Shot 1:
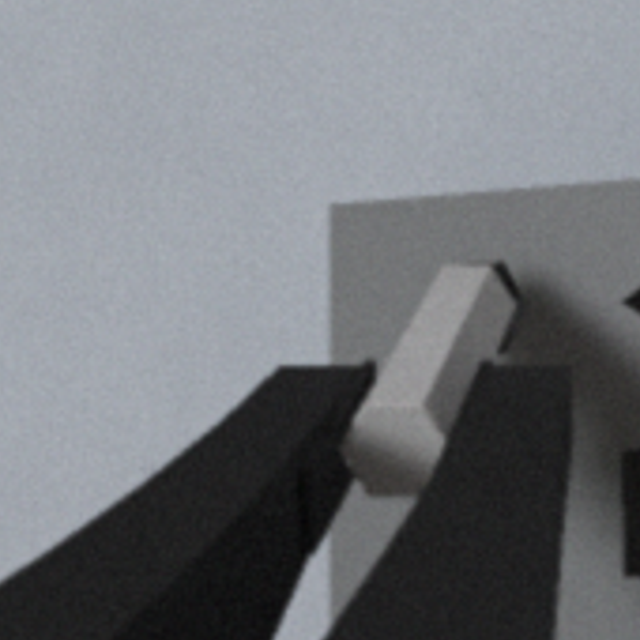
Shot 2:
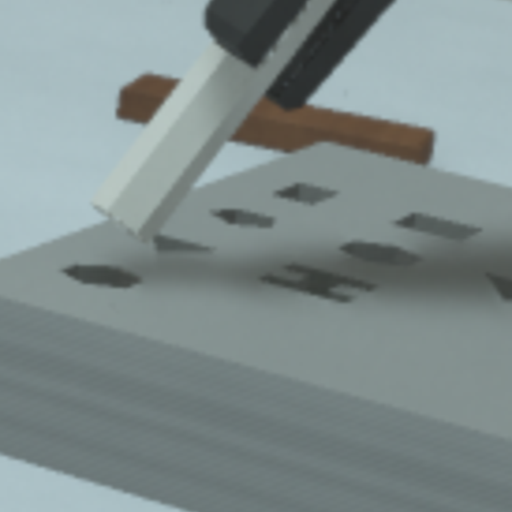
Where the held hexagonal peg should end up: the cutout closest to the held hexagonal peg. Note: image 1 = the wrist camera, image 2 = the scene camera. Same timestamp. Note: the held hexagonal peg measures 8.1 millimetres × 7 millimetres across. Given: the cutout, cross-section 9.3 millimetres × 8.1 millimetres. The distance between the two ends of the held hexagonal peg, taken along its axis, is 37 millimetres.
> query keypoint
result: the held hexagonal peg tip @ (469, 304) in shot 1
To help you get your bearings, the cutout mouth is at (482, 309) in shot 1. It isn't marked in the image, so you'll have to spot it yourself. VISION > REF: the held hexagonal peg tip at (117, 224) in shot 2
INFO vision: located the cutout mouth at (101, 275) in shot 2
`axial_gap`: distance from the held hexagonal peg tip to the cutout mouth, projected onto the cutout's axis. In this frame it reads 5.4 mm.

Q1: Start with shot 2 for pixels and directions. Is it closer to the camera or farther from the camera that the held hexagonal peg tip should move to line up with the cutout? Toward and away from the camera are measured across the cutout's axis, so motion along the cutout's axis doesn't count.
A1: Closer

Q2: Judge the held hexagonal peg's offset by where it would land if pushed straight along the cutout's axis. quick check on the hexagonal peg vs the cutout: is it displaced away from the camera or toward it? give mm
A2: away from the camera, 2.3 mm

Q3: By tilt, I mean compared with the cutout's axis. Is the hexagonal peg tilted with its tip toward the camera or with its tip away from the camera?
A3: It's tilted 18.3° with its tip toward the camera.

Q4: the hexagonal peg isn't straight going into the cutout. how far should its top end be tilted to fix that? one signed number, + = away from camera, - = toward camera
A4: -18.3°

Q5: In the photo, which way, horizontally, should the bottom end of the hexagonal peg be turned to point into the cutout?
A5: Right

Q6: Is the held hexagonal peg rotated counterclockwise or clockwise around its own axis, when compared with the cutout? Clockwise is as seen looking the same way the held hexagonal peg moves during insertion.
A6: Clockwise
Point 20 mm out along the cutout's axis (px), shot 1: (334, 299)
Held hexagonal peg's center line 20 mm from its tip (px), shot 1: (433, 375)
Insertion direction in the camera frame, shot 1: [0.48, 0.06, 0.88]
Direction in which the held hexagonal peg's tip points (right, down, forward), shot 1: [0.00, -0.25, 0.97]
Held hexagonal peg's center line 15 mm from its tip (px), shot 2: (200, 116)
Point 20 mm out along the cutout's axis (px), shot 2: (128, 98)
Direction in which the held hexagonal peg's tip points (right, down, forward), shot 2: [-0.61, 0.79, -0.07]
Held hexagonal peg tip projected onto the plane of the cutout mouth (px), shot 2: (110, 271)
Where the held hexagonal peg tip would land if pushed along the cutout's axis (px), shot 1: (505, 307)

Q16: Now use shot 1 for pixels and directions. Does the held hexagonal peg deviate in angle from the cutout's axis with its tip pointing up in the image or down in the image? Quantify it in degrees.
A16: 16.3° up

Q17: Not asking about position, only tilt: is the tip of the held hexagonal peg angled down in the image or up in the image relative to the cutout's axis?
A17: Up
